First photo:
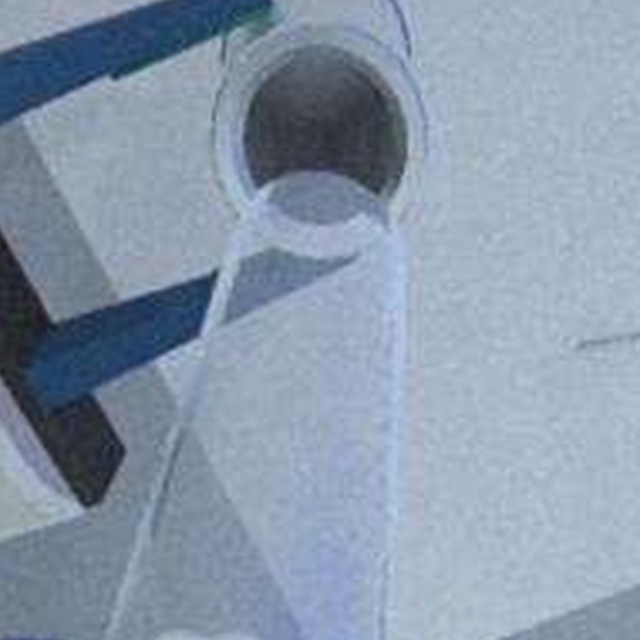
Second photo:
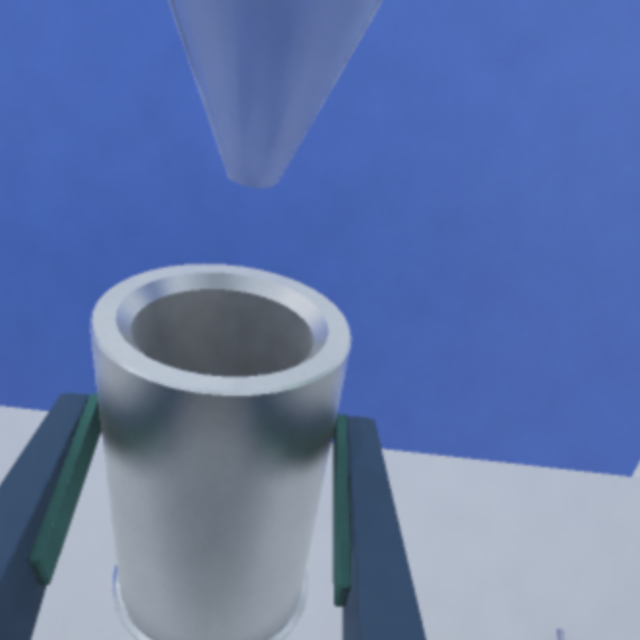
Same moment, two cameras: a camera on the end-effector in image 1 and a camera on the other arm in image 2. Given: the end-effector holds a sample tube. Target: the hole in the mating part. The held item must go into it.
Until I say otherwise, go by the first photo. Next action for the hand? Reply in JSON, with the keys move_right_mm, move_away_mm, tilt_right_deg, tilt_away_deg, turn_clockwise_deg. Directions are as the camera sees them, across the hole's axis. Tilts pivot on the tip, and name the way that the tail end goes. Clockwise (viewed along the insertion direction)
{"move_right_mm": -1.2, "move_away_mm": -2.5, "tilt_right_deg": 5, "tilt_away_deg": -4, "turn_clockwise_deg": 0}
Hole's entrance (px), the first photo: (320, 148)
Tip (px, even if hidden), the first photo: (329, 201)
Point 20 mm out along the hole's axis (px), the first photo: (321, 184)
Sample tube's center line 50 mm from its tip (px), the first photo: (303, 350)
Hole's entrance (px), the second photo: (224, 318)
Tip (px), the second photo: (253, 176)
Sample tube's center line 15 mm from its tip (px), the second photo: (265, 39)
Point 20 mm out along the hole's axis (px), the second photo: (231, 177)
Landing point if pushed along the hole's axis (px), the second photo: (243, 319)
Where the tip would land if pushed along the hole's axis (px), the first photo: (327, 163)
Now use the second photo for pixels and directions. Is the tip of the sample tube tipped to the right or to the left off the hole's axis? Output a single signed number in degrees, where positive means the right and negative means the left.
-1
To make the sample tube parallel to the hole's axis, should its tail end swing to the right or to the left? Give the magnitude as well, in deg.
Left, 1 deg
